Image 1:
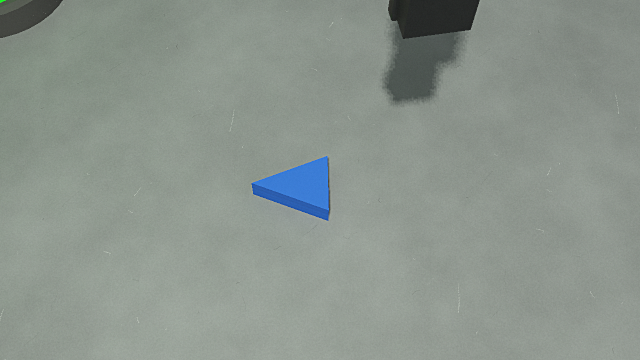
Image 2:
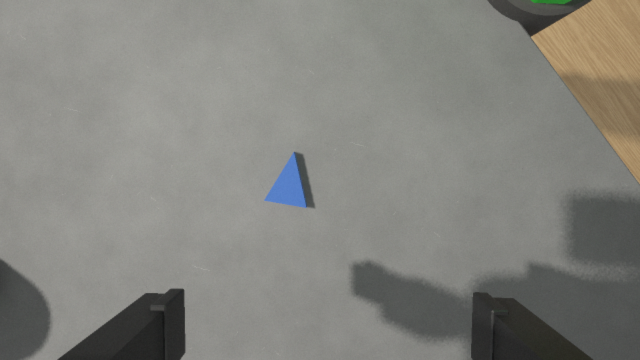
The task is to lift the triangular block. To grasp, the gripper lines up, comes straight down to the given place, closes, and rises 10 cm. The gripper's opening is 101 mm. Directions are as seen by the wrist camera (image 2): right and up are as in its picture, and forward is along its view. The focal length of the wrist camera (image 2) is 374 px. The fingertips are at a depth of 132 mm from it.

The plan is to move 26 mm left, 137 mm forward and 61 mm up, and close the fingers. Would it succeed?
No

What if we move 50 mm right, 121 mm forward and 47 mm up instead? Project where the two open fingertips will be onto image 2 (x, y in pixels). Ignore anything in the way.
(323, 184) and (473, 185)

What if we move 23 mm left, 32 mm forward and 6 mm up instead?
(158, 280) and (388, 283)
